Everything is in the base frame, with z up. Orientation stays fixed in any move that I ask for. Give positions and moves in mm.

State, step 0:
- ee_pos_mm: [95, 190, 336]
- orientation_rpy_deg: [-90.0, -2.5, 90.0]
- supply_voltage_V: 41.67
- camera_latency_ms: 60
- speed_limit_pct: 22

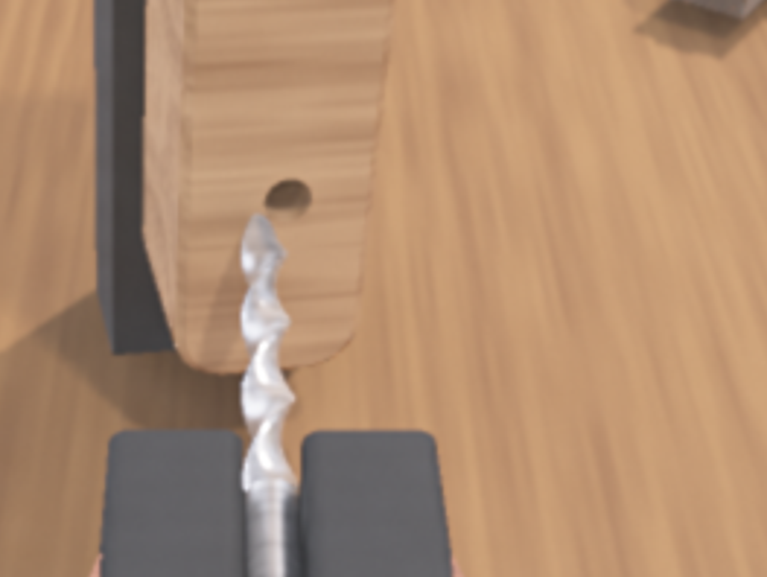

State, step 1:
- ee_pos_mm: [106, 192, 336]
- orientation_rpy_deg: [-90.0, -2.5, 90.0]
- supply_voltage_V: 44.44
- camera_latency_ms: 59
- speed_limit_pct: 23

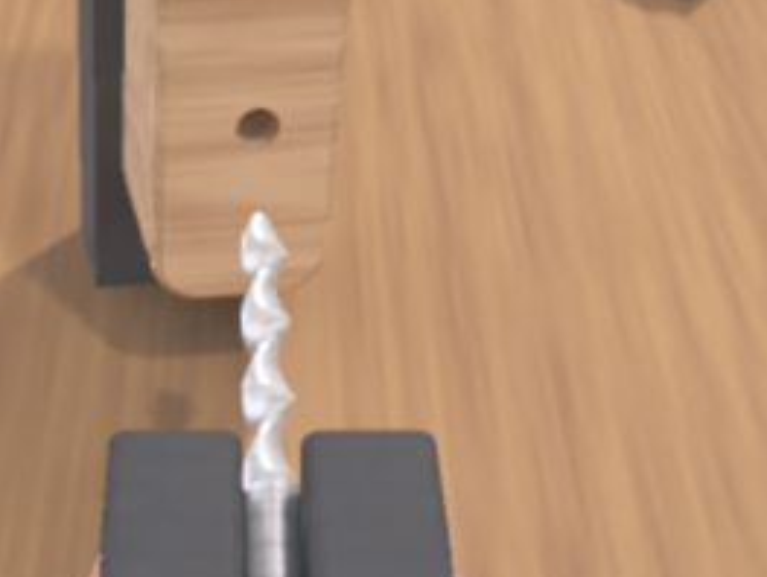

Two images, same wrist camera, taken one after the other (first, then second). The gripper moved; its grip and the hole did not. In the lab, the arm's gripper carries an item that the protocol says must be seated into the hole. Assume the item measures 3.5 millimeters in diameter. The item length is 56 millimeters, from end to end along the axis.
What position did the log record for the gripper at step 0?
[95, 190, 336]
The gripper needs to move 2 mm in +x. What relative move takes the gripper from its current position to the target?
[2, 0, 0]
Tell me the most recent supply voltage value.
44.44 V
